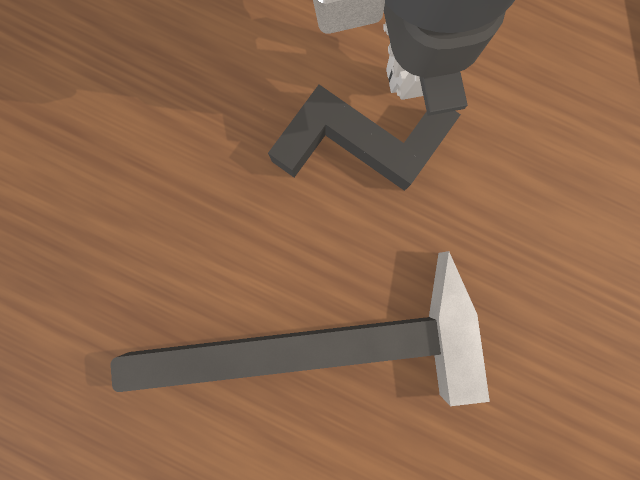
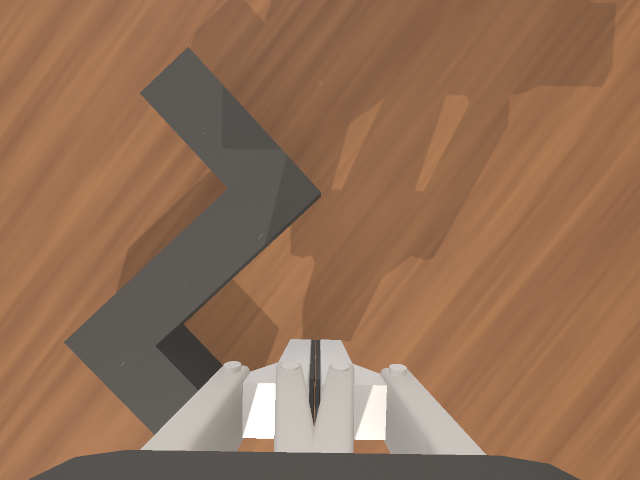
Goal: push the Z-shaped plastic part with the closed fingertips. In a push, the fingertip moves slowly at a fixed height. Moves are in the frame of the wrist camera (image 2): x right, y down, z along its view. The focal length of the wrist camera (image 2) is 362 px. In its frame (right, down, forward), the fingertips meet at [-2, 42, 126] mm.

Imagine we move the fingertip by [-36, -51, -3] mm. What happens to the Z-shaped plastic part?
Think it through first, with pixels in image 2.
The push goes from [315, 359] to [210, 210].
In image 2, it goes mostly up.
The center of mass is at [203, 263].
The push's line passes right of the center of mass.
Pushing up, right of the center of mass, turns it counterclockwise.
Answer: It slides, and turns counterclockwise by about 10° (seen from above).

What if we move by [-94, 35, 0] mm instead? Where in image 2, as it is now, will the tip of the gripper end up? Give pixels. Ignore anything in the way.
[45, 460]

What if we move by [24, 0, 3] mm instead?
[383, 356]

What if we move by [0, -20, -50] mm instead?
[312, 343]

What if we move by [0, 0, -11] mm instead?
[315, 370]
